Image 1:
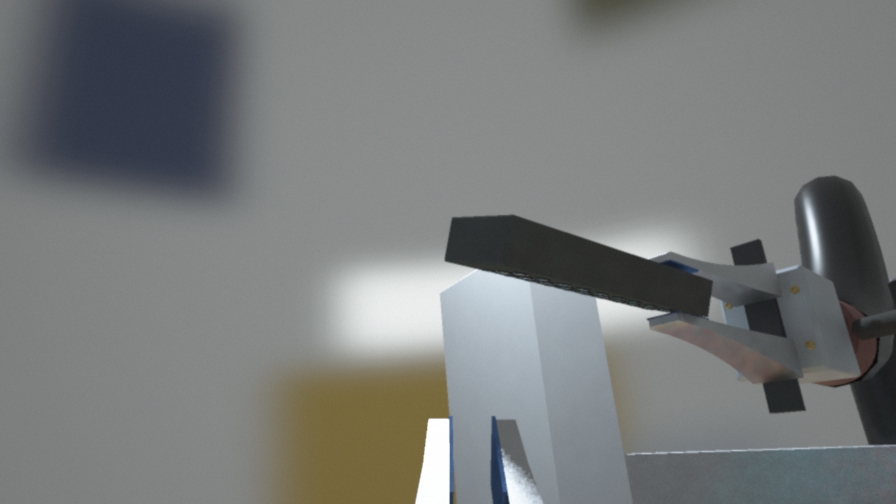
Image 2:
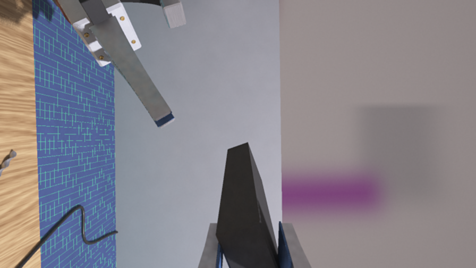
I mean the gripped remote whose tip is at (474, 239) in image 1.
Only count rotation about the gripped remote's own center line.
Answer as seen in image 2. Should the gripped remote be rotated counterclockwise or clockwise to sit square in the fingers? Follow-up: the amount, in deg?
clockwise, 19.9°
